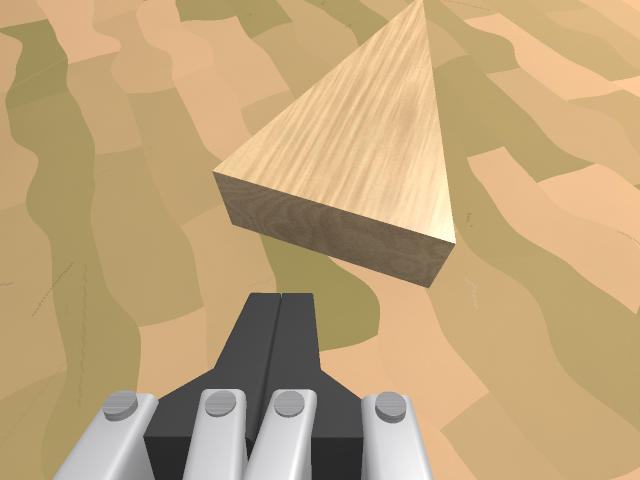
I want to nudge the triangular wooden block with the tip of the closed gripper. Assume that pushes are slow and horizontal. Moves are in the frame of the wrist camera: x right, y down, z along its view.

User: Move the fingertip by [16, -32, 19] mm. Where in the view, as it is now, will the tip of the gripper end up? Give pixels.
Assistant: [342, 206]

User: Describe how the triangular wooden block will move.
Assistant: It slides along with almost no turn.
